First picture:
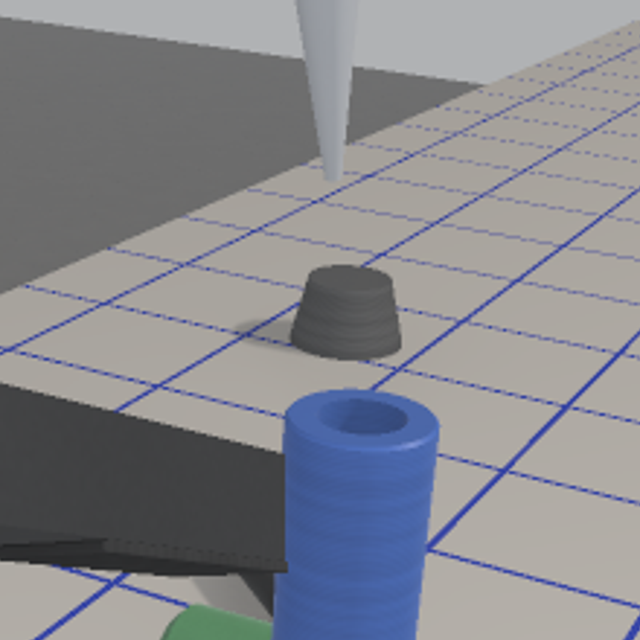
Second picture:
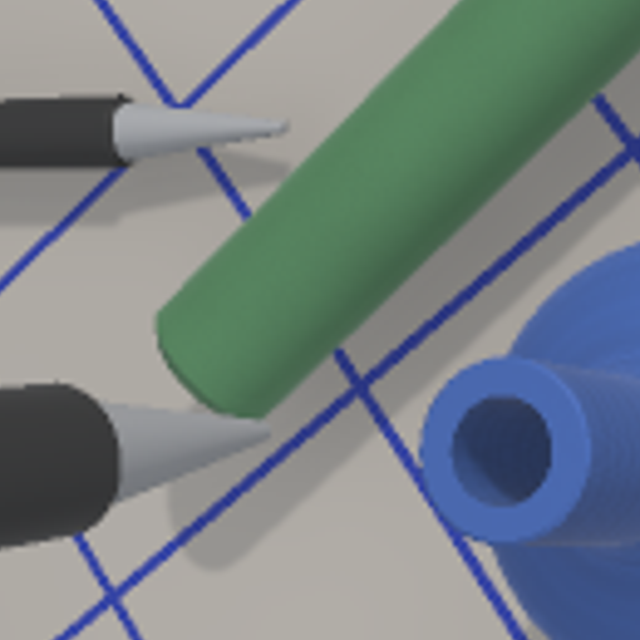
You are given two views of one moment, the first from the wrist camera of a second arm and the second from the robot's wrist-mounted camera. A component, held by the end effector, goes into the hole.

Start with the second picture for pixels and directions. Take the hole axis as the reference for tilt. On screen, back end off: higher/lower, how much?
Lower, 6°

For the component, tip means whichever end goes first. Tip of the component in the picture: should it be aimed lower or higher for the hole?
lower

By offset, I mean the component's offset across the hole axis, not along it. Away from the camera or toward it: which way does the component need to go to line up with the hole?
toward

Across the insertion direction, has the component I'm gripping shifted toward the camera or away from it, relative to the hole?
It has shifted away from the camera.
